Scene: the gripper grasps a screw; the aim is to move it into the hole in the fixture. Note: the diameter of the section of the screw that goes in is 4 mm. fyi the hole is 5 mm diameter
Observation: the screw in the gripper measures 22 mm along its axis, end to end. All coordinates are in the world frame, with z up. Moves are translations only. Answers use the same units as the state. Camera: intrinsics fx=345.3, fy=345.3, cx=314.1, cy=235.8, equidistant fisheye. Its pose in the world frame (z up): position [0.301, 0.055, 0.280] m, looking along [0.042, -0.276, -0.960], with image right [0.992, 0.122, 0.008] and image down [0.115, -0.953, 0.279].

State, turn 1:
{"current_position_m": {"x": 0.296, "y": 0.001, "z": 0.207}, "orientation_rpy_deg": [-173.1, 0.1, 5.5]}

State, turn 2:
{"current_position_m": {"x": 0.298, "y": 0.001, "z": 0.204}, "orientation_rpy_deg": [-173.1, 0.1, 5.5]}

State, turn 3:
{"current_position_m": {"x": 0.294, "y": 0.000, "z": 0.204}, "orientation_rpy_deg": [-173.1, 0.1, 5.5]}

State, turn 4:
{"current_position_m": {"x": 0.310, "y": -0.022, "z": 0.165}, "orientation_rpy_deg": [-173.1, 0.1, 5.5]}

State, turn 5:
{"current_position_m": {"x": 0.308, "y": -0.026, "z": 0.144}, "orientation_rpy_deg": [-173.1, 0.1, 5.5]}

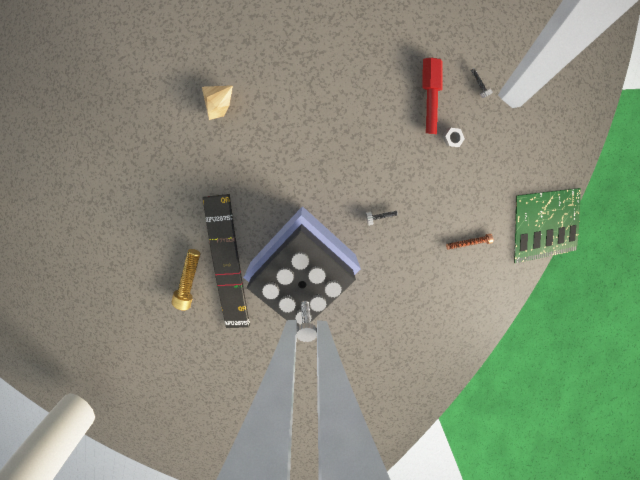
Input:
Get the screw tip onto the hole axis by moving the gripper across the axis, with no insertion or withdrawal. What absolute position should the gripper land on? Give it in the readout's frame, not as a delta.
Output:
{"x": 0.306, "y": -0.031, "z": 0.144}
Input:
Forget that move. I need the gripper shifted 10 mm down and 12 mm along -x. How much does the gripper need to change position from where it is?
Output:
{"x": -0.012, "y": 0.000, "z": -0.010}
